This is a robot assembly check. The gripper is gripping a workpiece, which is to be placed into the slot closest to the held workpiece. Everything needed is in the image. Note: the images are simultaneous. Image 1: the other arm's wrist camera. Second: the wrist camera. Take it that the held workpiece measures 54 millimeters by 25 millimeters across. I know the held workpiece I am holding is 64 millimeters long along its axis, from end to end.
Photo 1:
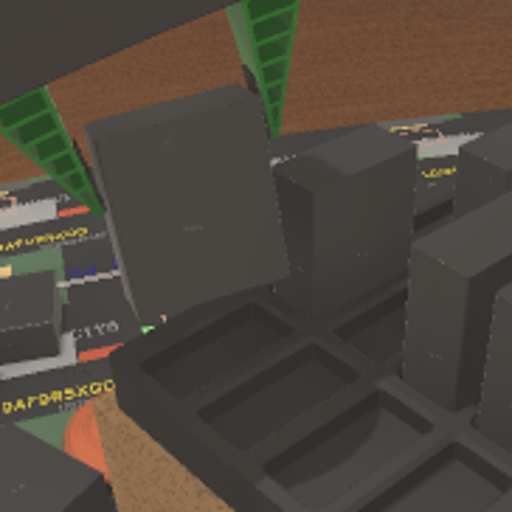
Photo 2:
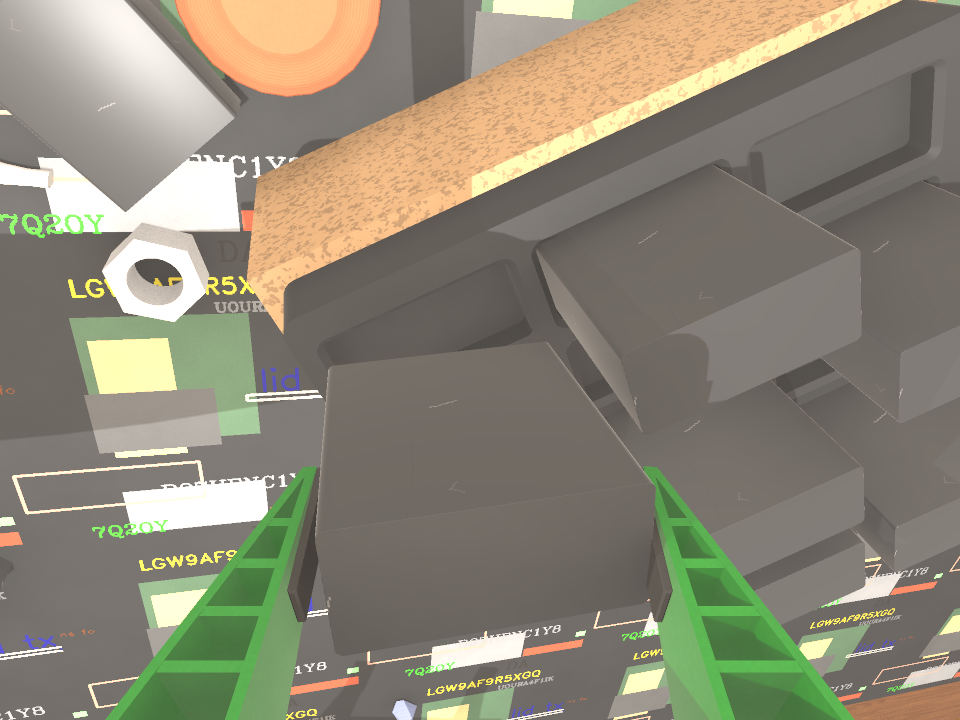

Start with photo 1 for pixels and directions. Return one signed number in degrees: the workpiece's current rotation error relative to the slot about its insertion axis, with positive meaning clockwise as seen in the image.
20

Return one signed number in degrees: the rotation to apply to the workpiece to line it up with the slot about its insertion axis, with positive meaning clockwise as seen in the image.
-20

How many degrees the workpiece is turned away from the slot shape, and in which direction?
20° clockwise

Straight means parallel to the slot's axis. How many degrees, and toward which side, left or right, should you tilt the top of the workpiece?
6 degrees, right

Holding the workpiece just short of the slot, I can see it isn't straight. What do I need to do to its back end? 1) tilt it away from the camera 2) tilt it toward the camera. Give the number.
2

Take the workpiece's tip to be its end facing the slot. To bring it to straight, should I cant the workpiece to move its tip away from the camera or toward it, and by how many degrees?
Tip away from the camera, 10°

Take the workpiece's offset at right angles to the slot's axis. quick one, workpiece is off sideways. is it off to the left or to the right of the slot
to the left

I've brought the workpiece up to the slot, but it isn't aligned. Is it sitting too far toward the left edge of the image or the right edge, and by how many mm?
The left edge, 1.9 mm

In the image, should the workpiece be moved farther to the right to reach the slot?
Yes
